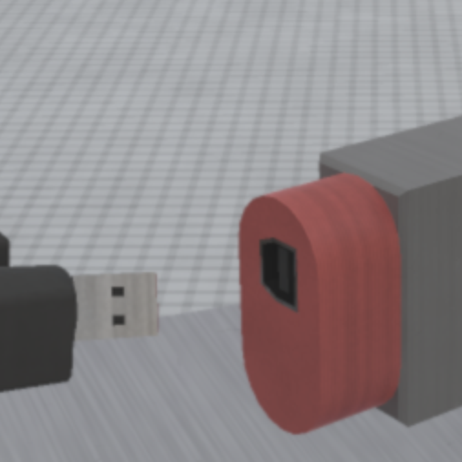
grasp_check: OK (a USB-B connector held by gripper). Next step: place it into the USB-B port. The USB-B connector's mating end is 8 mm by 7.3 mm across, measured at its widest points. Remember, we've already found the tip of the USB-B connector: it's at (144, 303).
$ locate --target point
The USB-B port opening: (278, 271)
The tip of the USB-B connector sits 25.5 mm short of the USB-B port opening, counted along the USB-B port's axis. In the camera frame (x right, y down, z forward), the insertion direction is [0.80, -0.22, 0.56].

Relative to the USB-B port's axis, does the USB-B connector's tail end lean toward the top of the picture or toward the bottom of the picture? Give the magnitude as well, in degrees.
12° up
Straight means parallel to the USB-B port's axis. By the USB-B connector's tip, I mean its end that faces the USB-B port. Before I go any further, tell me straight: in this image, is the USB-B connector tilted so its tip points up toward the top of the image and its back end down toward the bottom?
No
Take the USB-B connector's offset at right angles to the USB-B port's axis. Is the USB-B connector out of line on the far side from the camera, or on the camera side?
On the camera side, 7.8 mm.
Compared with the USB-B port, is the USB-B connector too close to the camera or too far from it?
Too close
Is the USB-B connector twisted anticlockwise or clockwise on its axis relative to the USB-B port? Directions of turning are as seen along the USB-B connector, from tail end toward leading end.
Anticlockwise
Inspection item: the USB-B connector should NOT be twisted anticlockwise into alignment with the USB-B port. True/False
True
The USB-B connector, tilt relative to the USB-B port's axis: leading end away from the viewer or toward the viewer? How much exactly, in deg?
2° away
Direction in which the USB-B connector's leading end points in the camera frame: [0.82, -0.01, 0.57]
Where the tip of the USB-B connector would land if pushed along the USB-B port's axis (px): (305, 254)
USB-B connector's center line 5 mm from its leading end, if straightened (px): (110, 313)
